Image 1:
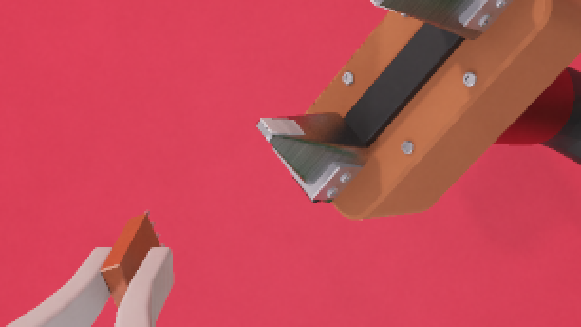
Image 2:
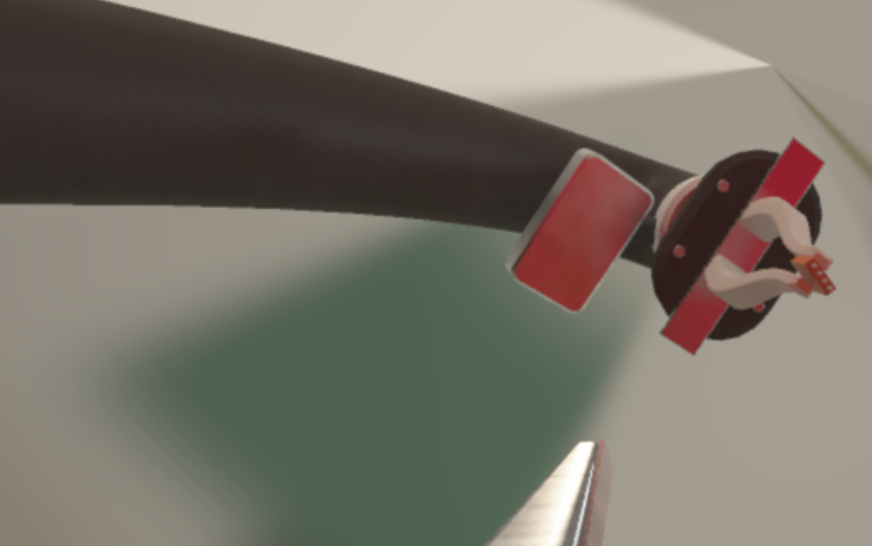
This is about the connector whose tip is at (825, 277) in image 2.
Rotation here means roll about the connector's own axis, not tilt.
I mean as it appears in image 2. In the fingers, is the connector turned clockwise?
Yes

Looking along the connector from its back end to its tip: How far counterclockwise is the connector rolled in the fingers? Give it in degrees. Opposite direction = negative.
19
